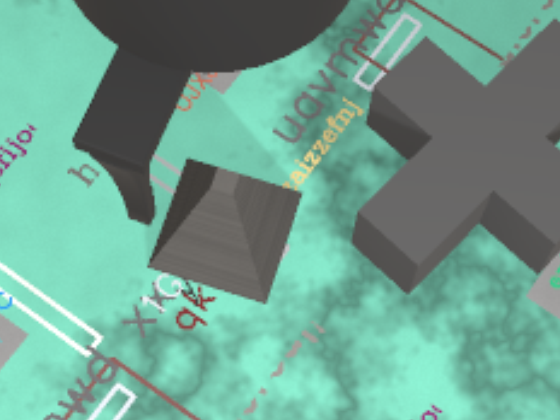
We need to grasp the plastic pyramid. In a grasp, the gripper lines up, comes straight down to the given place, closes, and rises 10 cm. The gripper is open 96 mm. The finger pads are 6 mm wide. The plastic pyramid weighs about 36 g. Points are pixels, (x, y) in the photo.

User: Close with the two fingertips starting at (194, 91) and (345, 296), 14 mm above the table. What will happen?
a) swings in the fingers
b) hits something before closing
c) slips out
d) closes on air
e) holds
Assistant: c
